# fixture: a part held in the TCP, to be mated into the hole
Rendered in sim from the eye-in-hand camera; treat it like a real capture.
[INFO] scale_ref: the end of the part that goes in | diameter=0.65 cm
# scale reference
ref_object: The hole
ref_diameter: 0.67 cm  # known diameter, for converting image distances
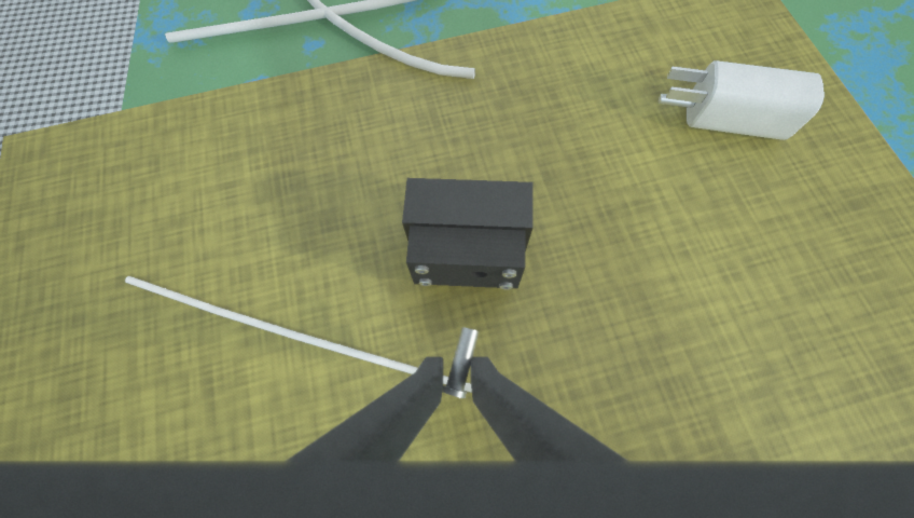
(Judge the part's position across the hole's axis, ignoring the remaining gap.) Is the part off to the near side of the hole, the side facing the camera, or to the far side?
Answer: near

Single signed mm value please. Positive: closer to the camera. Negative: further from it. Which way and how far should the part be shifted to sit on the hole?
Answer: -9

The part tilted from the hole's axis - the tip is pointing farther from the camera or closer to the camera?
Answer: Closer

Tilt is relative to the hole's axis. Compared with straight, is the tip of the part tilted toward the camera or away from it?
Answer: The tip is tilted 10° toward the camera.

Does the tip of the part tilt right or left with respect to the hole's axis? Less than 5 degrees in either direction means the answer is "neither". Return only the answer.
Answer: Right

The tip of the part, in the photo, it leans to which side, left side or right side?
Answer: right

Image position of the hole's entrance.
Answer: (479, 274)

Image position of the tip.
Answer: (470, 329)

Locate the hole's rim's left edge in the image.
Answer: (470, 274)

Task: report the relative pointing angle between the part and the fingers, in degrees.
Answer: 79

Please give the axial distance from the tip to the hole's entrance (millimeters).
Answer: 24

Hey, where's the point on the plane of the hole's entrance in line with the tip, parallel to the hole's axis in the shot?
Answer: (473, 266)
